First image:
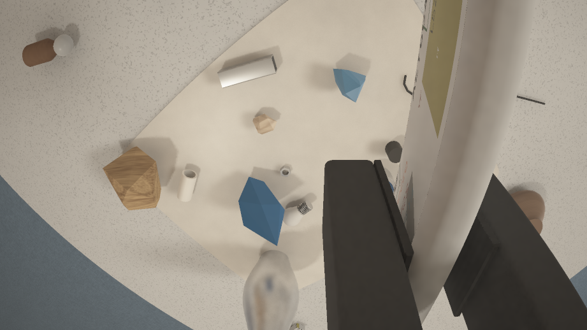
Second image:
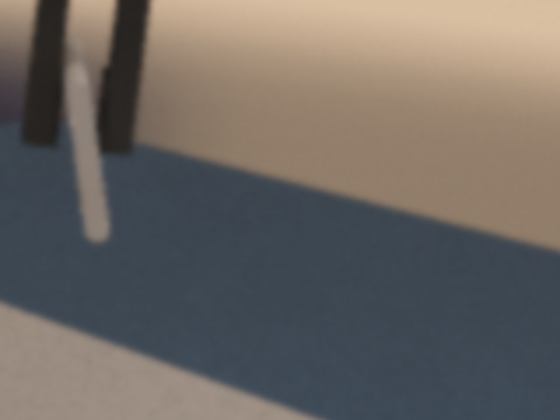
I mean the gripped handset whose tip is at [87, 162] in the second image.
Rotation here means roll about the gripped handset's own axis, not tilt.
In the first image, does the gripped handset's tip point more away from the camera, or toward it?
away
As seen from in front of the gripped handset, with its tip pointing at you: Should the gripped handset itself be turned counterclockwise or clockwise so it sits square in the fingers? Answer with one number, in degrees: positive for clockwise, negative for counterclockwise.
15
